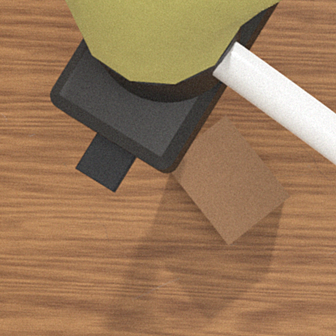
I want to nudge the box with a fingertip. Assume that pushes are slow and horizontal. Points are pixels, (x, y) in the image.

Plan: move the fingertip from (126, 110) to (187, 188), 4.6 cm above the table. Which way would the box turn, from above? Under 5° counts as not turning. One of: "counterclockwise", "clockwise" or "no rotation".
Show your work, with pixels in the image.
In the image, it goes mostly down.
The center of mass is at (227, 182).
The push's line passes left of the center of mass.
Pushing down, left of the center of mass, turns it counterclockwise.
Answer: counterclockwise
